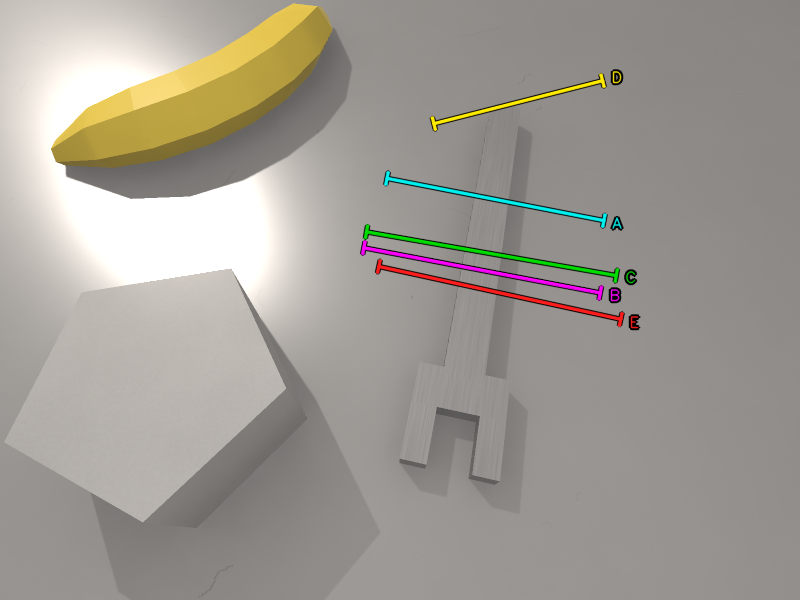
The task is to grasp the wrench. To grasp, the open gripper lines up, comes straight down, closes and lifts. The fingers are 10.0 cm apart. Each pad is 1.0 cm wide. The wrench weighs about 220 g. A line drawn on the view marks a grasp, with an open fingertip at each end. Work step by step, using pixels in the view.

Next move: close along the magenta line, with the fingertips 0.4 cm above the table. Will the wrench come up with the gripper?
Open fingertips: (363, 247) and (600, 292)
Way in: clear.
The fingers overlap it by 0.4 cm from their tips.
Width at the pads: 1.4 cm
Once gripped, the pads press on it head-on.
Weight: about 220 g
Center of mass: (479, 269), 0.0 cm horizontally from the middle of where it's gripped
The pads can hold that.
Answer: Yes
